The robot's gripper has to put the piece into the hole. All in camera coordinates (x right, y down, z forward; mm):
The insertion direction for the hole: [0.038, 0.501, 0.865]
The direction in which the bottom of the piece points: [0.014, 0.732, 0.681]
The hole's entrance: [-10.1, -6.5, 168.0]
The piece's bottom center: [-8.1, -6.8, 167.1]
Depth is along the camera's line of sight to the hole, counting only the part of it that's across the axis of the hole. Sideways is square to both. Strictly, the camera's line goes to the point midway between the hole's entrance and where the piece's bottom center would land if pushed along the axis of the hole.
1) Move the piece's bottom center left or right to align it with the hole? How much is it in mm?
2.0 mm left
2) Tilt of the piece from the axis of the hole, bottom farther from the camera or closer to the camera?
closer
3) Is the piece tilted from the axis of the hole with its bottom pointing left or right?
left
